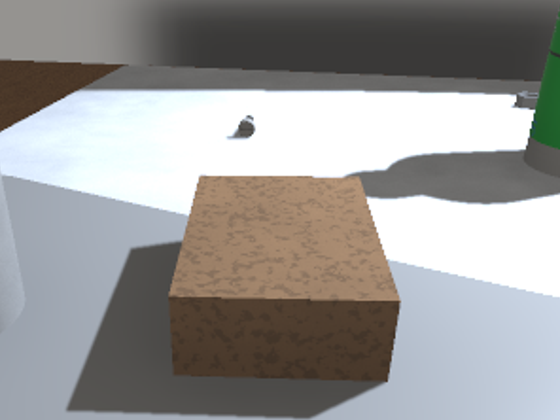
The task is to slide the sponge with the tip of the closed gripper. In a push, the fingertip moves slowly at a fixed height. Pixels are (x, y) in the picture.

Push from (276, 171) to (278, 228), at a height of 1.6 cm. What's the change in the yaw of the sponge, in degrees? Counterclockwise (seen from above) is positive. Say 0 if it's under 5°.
0
